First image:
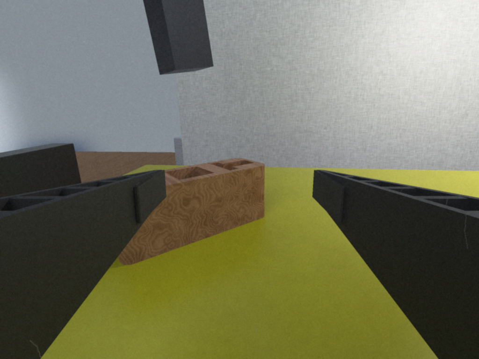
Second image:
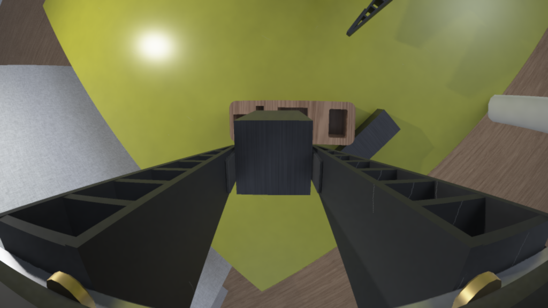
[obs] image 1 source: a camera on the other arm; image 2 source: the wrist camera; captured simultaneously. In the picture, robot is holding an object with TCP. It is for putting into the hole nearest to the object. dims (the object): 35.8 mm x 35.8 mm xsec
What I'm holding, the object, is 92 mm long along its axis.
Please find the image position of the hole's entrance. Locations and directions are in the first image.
[189, 172]
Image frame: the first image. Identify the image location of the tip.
[186, 70]
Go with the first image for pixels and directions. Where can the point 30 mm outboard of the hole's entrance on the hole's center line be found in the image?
[186, 141]
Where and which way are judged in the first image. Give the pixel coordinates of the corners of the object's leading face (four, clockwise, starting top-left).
[159, 74], [175, 70], [213, 66], [194, 71]
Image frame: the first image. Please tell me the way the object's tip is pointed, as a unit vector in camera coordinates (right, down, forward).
[0.13, 0.93, 0.35]
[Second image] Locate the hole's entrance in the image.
[292, 122]
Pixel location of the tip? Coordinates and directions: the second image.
[277, 131]
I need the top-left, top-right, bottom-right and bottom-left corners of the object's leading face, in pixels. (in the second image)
[255, 110], [298, 110], [298, 152], [256, 152]
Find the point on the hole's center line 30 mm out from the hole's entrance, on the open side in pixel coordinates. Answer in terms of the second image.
[290, 124]
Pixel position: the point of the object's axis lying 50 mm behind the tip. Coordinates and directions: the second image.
[275, 142]
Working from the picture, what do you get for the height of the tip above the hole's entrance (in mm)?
92.5 mm
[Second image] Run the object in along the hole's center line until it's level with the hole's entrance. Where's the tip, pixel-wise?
[288, 122]
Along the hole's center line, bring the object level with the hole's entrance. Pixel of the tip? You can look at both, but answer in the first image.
[193, 171]
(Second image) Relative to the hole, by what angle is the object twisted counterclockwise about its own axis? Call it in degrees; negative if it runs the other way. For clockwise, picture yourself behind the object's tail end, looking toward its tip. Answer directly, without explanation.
0
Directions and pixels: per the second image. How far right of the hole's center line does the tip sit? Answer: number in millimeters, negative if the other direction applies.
-5.1
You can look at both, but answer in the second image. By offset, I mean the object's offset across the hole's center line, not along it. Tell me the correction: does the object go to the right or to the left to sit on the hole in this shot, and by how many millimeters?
To the right, 5.1 millimeters
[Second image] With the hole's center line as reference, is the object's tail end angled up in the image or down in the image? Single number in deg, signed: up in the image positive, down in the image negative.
-1
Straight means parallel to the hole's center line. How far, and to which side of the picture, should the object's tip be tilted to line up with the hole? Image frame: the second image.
7° to the right
